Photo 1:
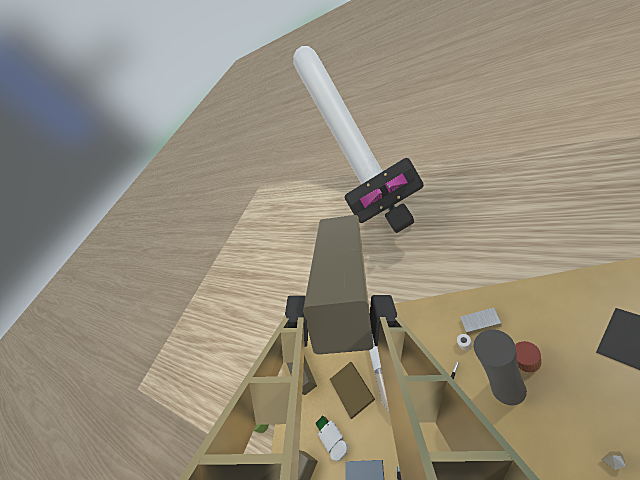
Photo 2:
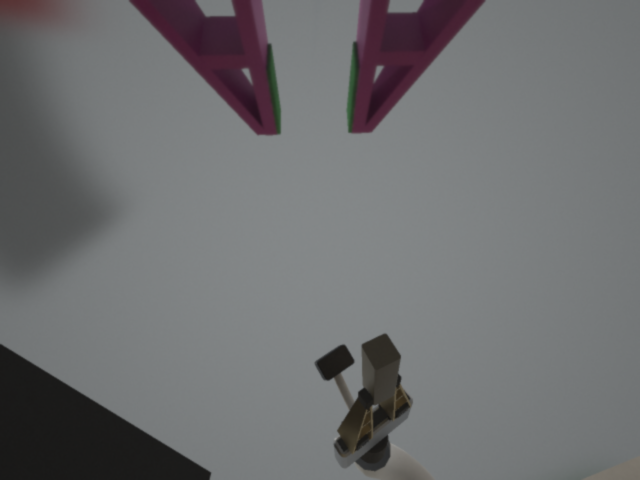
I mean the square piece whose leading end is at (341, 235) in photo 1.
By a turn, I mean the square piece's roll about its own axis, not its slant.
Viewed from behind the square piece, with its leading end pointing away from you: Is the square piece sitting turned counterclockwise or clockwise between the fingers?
counterclockwise
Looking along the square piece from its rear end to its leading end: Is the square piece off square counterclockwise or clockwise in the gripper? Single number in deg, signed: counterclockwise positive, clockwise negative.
10
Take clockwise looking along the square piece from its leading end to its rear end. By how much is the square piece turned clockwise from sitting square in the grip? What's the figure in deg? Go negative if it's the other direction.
10
